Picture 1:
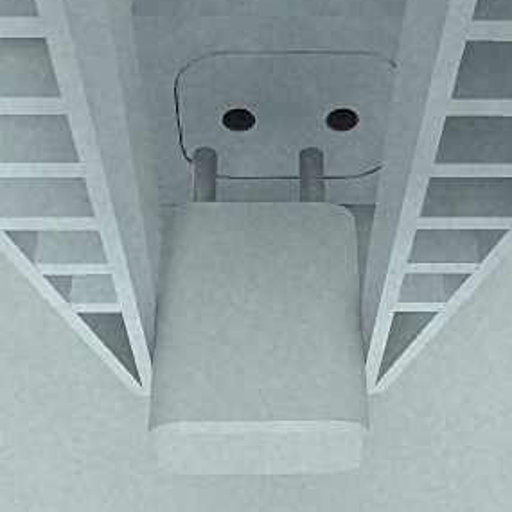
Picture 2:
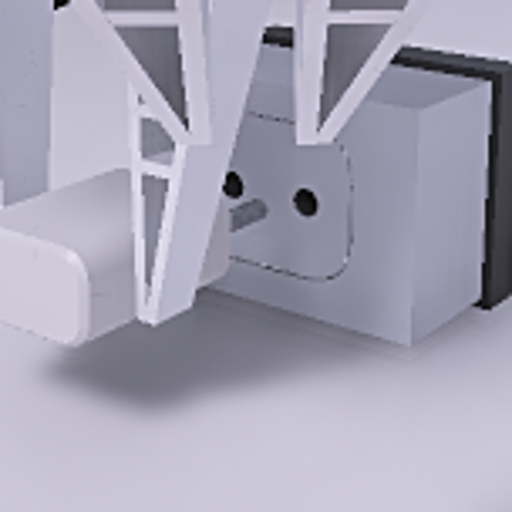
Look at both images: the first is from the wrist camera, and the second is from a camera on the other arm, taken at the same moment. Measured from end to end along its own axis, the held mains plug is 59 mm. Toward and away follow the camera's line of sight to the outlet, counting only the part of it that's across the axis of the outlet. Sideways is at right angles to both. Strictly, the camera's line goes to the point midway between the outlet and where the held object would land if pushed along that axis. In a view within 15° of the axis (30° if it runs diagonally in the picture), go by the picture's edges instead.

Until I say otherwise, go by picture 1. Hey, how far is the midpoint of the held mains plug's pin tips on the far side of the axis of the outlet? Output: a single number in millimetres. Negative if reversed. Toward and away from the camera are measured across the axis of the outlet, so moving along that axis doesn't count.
0.2

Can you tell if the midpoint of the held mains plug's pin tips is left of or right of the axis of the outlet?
Left

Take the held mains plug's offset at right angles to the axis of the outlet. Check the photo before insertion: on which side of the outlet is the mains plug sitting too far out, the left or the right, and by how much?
The left, 6.0 mm

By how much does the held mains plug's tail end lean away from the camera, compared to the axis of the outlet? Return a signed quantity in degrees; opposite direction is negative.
0

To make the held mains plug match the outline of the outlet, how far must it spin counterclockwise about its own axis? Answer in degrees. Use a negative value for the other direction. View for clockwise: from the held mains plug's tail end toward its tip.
0
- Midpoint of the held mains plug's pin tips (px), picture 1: (258, 153)
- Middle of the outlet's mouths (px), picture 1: (290, 120)
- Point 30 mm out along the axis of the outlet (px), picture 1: (294, 253)
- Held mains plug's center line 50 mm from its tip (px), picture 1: (259, 402)
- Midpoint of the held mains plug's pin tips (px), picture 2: (223, 198)
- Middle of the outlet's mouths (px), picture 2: (268, 193)
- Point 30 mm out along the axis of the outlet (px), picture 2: (176, 232)
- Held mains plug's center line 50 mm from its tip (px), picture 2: (50, 269)
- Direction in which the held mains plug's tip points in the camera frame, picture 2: [0.56, -0.16, 0.81]
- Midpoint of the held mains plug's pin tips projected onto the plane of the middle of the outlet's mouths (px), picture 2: (245, 189)
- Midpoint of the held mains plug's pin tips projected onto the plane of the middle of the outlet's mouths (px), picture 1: (257, 121)
